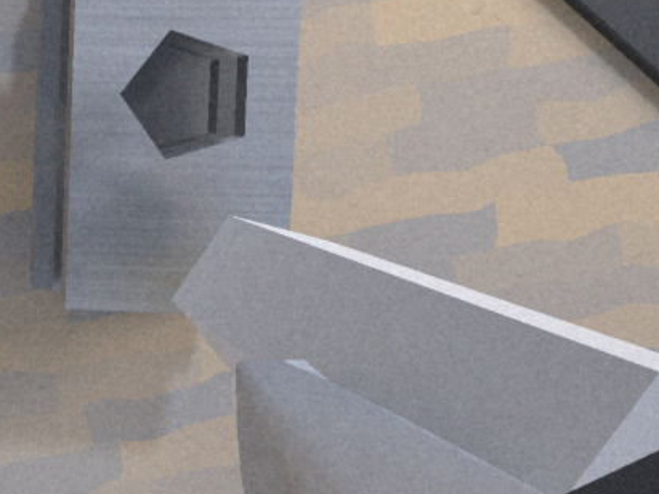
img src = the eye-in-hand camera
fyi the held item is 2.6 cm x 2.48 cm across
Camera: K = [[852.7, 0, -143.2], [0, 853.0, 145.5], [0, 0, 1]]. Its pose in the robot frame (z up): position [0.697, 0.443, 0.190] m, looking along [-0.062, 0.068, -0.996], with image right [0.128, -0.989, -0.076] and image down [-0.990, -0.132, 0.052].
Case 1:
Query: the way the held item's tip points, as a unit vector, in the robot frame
[0.00, 0.01, -1.00]
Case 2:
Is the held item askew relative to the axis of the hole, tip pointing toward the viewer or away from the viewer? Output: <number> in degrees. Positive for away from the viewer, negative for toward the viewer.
0
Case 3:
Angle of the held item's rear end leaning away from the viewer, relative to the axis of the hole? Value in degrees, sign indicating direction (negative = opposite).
0
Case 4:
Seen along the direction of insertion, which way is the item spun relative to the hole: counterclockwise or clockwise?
It's spun counterclockwise.
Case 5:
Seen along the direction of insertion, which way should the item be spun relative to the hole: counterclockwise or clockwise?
It should be spun clockwise.
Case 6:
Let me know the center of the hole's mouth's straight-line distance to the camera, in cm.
18.6 cm
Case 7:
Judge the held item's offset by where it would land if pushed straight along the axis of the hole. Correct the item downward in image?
No
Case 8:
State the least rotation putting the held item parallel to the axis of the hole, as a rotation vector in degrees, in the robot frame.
[0, 0, 0]
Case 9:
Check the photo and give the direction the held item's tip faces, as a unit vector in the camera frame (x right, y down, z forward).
[0.07, -0.05, 1.00]
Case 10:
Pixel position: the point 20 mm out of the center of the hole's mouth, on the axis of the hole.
(224, 94)
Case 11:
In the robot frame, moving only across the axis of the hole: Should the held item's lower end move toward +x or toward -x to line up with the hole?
+x
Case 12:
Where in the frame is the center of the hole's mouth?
(189, 95)
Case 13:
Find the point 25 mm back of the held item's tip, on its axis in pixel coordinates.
(337, 339)
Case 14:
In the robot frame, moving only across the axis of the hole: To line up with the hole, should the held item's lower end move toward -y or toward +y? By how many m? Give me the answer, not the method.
0.003 m +y
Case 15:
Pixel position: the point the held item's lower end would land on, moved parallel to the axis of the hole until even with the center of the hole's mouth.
(182, 251)
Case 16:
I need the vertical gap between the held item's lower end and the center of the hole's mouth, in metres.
0.040
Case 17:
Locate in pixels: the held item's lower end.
(259, 295)
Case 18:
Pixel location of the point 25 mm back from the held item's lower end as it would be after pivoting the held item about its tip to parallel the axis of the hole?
(335, 339)
